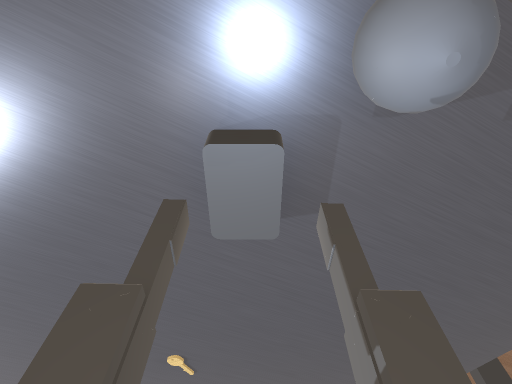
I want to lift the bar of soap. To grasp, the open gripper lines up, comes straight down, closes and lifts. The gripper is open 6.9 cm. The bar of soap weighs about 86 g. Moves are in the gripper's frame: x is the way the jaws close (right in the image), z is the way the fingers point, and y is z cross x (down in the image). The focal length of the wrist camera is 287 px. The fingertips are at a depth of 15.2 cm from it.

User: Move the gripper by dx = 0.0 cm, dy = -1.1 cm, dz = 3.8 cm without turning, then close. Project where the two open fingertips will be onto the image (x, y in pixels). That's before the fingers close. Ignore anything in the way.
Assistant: (198, 159) and (310, 162)

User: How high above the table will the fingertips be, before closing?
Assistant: 3.6 cm

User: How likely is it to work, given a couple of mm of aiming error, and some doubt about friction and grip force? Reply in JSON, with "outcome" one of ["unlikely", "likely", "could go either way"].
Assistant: {"outcome": "unlikely"}

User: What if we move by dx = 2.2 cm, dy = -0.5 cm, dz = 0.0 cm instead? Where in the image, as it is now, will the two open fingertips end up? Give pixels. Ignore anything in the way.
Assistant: (229, 204) and (362, 208)

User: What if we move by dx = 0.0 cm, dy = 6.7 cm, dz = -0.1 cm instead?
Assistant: (198, 292) and (303, 295)

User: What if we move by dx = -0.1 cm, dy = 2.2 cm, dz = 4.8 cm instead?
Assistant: (203, 194) and (300, 196)

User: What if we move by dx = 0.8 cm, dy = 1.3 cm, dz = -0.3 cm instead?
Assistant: (204, 234) and (330, 237)
